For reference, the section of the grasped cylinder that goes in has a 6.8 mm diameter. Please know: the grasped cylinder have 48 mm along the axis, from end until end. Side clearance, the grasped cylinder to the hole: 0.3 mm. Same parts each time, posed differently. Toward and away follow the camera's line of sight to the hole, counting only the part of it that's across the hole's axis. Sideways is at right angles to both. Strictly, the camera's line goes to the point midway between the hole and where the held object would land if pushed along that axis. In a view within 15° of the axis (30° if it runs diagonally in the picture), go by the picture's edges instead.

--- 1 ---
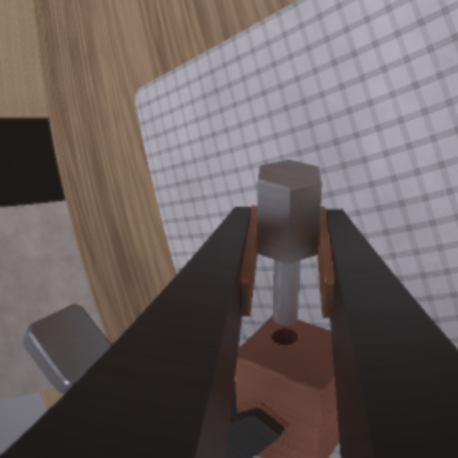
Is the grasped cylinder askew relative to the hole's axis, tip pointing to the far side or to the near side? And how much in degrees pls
0°
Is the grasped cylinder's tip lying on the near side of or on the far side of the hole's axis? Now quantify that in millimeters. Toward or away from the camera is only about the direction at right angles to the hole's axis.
0.0 mm
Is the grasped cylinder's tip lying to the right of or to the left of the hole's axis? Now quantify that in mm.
0.0 mm
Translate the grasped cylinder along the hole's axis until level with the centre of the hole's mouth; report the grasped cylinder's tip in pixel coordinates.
(284, 335)

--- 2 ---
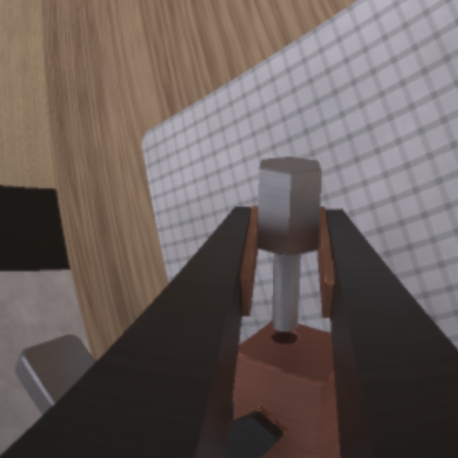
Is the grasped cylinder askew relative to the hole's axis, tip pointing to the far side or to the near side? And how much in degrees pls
0°
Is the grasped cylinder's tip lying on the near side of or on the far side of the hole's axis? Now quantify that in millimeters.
5.1 mm to the near side
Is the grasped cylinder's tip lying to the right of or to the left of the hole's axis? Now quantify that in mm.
0.1 mm left
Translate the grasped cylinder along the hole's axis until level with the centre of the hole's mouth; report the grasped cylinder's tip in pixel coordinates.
(284, 346)

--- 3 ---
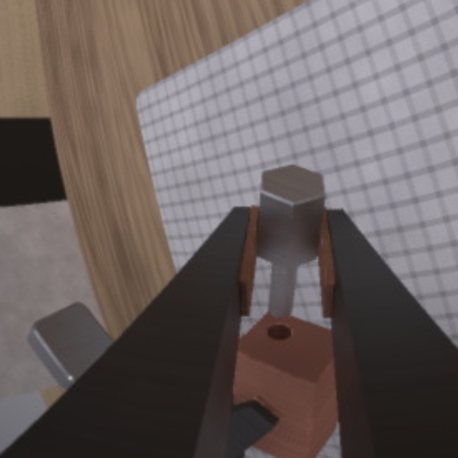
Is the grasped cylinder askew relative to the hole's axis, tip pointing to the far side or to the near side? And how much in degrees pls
9° to the far side
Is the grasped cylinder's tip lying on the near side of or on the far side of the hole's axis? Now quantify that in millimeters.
2.0 mm to the near side
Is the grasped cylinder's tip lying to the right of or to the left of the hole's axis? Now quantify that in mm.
0.1 mm right
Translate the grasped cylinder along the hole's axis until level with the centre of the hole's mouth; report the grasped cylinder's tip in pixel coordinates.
(279, 335)

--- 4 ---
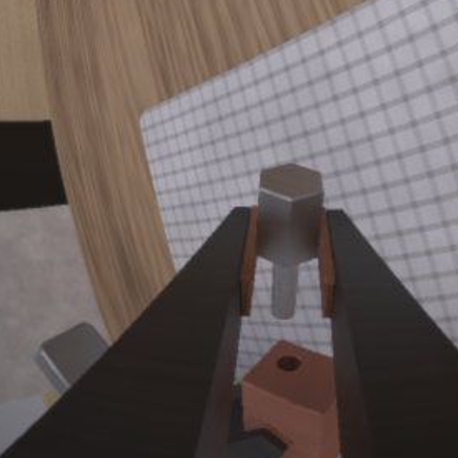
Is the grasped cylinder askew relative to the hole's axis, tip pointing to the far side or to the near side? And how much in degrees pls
6° to the far side
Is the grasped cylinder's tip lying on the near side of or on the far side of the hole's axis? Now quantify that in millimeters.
0.2 mm to the far side
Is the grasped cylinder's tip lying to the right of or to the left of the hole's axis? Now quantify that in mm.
2.1 mm left
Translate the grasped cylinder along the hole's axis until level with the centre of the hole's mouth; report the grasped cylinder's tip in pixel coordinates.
(281, 361)

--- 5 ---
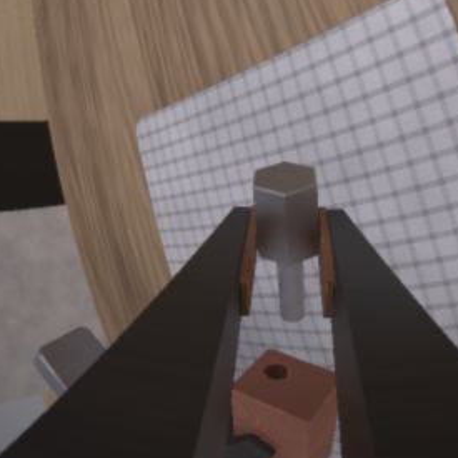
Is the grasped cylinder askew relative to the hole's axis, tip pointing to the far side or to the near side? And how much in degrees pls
3° to the far side
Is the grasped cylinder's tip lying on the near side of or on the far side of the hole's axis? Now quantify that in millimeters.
3.1 mm to the near side
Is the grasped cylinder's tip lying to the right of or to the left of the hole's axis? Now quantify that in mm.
4.3 mm right
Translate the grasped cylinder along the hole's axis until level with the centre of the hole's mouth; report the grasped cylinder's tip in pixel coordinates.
(290, 377)

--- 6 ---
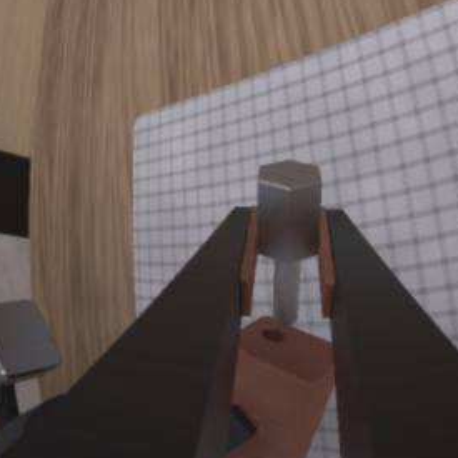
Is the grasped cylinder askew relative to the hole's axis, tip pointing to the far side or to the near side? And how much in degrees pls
14° to the far side
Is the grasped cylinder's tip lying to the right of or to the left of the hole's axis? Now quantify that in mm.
1.8 mm right
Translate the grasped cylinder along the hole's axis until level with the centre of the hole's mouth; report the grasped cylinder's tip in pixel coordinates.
(280, 335)

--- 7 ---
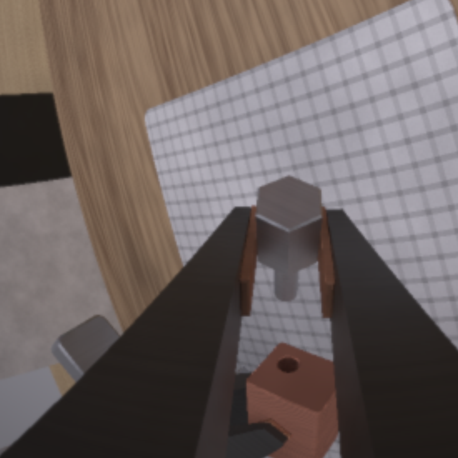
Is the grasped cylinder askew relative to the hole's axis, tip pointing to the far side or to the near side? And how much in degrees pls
19° to the far side
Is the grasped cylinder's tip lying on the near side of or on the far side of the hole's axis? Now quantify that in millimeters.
0.1 mm to the far side
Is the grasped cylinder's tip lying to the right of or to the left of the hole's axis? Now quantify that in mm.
1.6 mm left
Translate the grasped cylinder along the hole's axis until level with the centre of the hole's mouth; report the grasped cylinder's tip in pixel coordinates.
(283, 363)

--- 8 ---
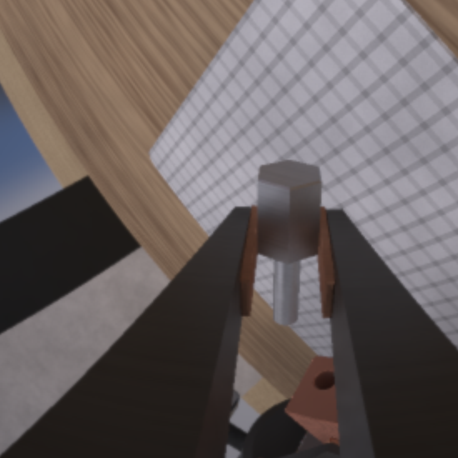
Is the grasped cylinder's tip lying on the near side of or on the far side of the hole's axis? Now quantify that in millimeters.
3.5 mm to the far side
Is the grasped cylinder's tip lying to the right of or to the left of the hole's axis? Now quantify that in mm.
2.8 mm right
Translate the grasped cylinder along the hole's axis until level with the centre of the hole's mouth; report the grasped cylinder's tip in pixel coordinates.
(326, 368)
